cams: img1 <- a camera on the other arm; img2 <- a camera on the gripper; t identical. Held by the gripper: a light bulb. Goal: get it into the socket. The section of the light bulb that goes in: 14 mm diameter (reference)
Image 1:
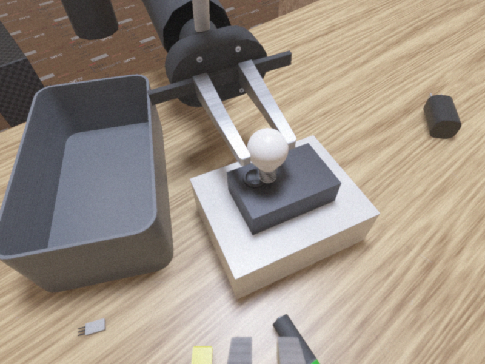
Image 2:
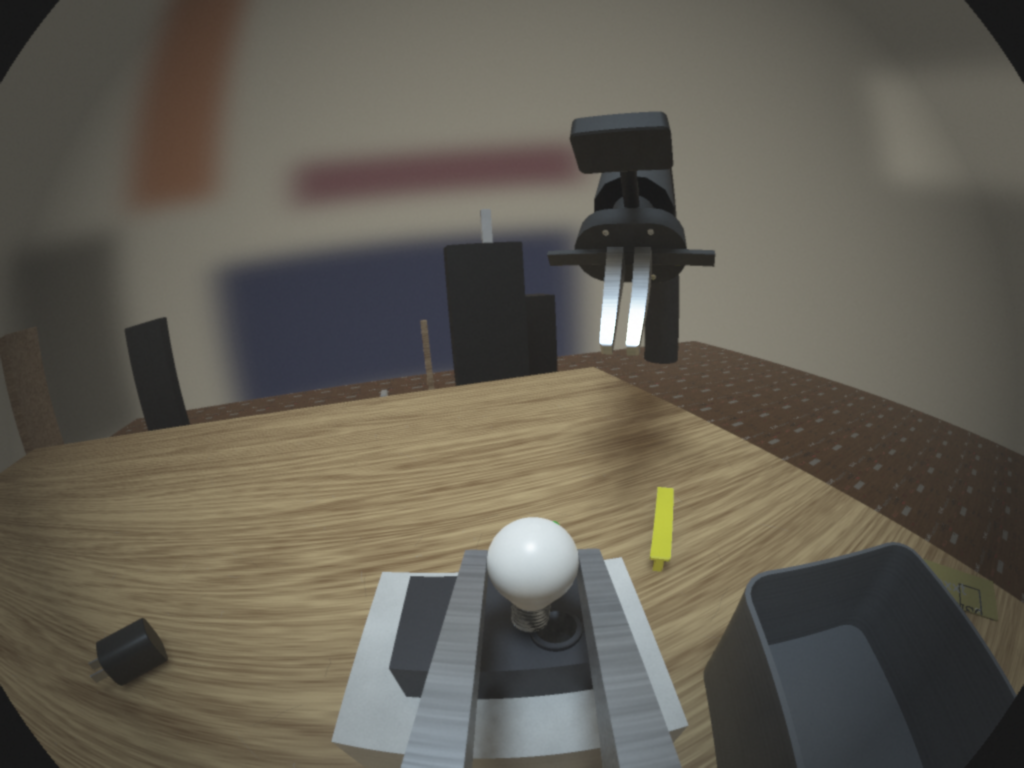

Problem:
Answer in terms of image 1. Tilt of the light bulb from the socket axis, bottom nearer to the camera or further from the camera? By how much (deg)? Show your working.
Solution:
If it were straight, the light bulb would be seen about 39° from end-on
It's seen about 38° from end-on
Its rear end leans 39 - 38 = 1° nearer to the camera, so its bottom points further from the camera
=> Further, 1 degree
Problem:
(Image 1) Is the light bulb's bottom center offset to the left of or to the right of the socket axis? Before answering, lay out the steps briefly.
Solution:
Bottom at (267, 176), socket at (255, 176)
Gap along the axis ≈ 0.5 mm
Pushed straight in, it lands at (267, 176)
Its miss has a component of 12.8 px to the right
Scale that way ≈ 1.28 px/mm
Offset = 12.8 / 1.28 = 10.0 mm
=> Right
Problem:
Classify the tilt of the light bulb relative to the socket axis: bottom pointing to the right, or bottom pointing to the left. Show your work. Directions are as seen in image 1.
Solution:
Bottom at (267, 176)
30 mm back along its center line: (267, 150)
If it were straight, that would be at (269, 149)
The difference has a component of 2.2 px to the left
At about 1.42 px/mm, that's 2.2 / 1.42 = 1.5 mm
Its rear end leans asin(1.5 / 30) = 3° that way, so its bottom points to the right
=> Right
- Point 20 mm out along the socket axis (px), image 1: (255, 159)
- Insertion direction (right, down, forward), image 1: [0.01, 0.61, 0.79]
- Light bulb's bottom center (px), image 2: (530, 618)
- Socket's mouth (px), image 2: (556, 626)
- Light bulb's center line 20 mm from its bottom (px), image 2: (531, 584)
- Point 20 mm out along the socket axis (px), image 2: (556, 593)
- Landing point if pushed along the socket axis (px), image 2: (530, 619)
